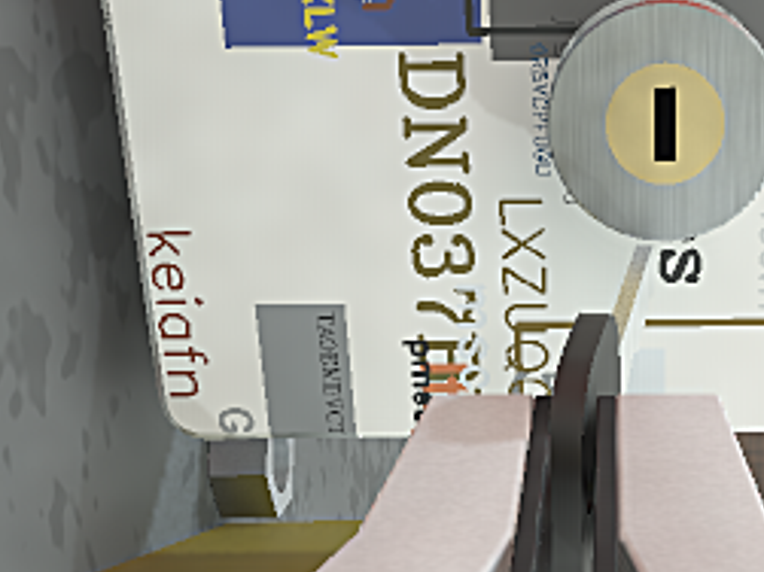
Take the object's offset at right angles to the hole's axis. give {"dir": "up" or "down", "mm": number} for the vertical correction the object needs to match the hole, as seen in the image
{"dir": "up", "mm": 16}
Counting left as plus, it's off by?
2 mm
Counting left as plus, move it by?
-2 mm
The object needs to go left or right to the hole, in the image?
Right
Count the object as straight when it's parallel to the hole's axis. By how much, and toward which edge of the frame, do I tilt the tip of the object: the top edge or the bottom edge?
8° toward the bottom edge
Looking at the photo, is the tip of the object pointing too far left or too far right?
It's pointing too far right.
